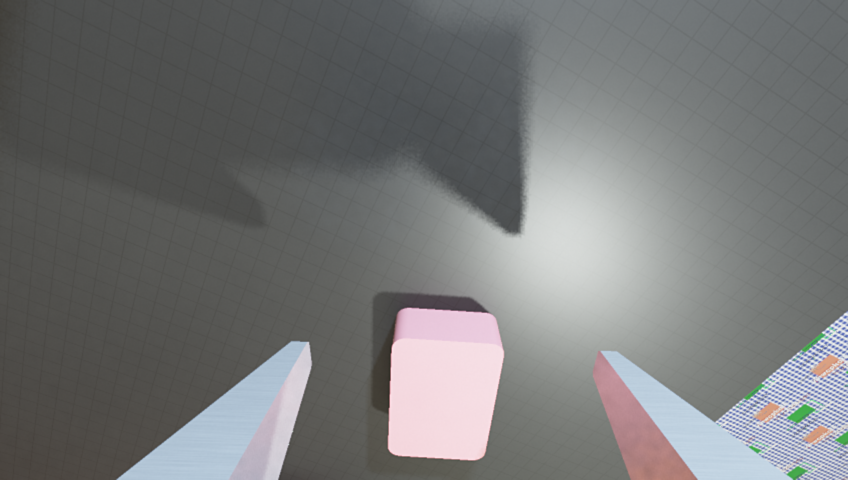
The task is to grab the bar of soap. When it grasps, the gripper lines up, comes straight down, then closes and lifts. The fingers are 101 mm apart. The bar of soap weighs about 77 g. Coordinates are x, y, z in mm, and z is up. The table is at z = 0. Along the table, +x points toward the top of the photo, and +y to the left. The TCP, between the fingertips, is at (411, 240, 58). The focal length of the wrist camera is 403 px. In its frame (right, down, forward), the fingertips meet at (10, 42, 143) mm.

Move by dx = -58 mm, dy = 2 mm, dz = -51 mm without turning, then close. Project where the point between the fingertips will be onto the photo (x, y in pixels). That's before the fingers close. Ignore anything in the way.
(441, 374)

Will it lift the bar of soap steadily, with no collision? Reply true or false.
true

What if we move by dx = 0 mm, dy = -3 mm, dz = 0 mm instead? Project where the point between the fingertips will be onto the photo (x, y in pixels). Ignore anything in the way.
(461, 357)

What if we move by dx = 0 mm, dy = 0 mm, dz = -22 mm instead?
(450, 318)

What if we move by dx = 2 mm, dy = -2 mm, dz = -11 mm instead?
(455, 331)

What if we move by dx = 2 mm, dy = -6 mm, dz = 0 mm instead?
(468, 352)

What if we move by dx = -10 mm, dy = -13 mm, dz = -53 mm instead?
(473, 297)
